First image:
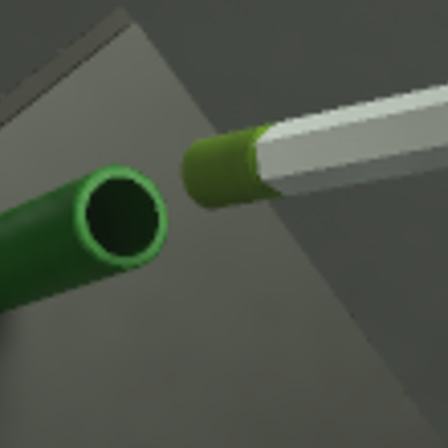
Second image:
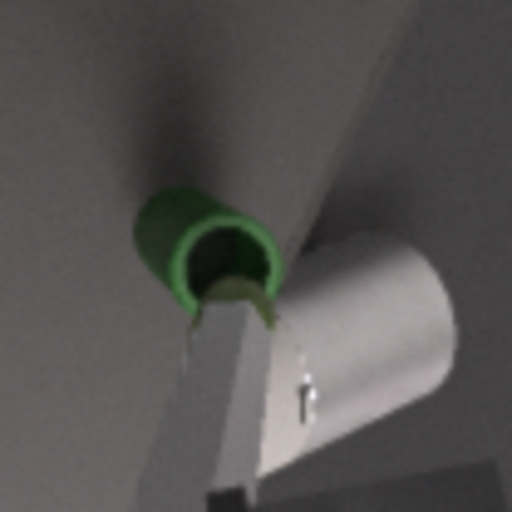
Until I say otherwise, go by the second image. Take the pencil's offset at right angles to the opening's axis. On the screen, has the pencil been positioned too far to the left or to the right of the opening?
It has been positioned too far to the left.
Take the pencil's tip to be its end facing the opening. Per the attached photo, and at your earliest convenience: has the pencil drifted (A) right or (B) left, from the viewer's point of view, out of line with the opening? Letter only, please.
B
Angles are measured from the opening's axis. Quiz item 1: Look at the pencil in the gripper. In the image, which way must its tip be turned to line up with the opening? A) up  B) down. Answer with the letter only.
B
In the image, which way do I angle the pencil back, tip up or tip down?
Tip down
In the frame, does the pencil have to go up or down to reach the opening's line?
It has to go up in the frame.
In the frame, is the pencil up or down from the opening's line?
It's down from the line in the frame.
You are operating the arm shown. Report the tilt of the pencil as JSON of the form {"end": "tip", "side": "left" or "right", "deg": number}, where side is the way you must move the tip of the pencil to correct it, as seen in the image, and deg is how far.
{"end": "tip", "side": "left", "deg": 11}
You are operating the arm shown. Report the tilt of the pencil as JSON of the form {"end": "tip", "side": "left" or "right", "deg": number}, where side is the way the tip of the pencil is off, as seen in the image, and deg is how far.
{"end": "tip", "side": "right", "deg": 11}
